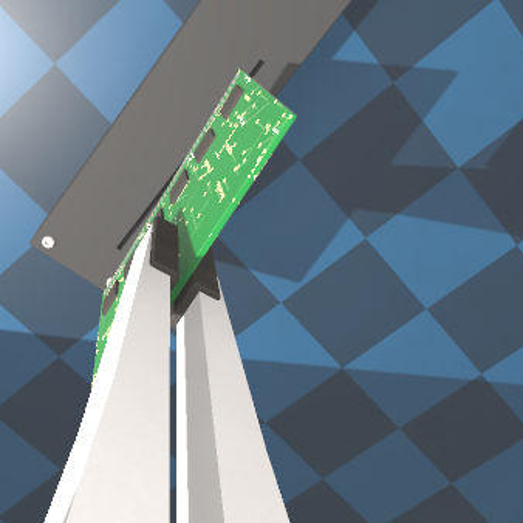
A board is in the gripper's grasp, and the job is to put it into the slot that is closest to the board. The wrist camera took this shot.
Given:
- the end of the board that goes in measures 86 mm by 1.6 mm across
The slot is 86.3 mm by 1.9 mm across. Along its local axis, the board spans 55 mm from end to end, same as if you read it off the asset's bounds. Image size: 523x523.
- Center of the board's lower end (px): (168, 190)
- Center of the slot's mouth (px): (186, 160)
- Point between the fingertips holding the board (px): (173, 248)
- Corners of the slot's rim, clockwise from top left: (257, 63), (261, 66), (123, 247), (118, 244)
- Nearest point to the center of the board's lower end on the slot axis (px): (189, 180)
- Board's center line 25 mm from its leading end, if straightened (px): (168, 219)

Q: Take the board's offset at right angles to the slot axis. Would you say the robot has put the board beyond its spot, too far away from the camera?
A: Yes

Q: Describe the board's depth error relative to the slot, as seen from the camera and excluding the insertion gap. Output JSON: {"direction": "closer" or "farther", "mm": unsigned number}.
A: {"direction": "farther", "mm": 3.0}

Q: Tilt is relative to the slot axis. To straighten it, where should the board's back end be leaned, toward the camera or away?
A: It should be leaned toward the camera.

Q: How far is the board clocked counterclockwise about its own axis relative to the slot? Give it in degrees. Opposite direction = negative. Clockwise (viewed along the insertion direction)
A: 6.4

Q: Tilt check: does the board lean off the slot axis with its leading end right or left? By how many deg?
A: Left, 2.8 deg

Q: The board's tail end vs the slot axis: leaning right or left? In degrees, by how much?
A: Right, 2.8 deg
